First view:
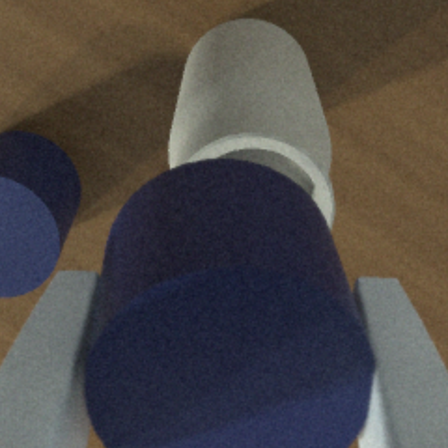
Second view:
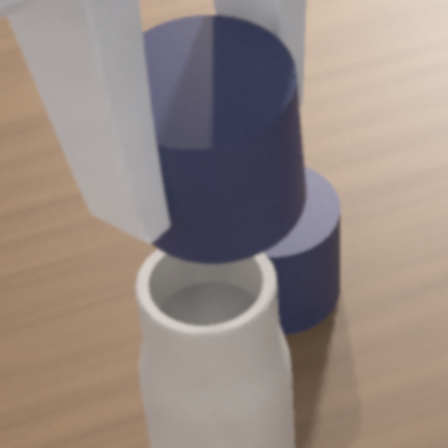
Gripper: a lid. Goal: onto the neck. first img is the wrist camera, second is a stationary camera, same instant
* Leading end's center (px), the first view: [219, 264]
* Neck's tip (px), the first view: [252, 212]
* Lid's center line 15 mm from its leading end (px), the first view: [224, 322]
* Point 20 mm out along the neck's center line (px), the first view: [254, 272]
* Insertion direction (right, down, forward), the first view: [0.02, -0.44, 0.90]
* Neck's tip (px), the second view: [205, 282]
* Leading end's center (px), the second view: [219, 197]
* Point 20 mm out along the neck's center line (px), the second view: [198, 209]
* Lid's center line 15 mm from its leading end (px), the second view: [210, 141]
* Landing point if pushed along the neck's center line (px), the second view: [225, 269]
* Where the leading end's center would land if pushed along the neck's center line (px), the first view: [222, 206]
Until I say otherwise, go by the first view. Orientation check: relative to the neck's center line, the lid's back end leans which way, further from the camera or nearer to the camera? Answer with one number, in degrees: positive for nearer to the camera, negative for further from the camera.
0
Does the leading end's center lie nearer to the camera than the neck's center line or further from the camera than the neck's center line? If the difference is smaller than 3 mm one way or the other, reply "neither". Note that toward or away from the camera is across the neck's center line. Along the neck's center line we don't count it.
neither
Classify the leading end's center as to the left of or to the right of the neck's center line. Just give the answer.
Left
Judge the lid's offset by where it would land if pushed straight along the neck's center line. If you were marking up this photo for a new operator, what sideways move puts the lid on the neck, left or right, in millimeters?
Right, 4.9 mm
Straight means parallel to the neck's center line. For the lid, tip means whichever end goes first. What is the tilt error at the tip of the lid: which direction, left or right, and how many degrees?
Left, 4°
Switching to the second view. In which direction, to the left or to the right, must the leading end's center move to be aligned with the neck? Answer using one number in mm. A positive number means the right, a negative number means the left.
-4.1
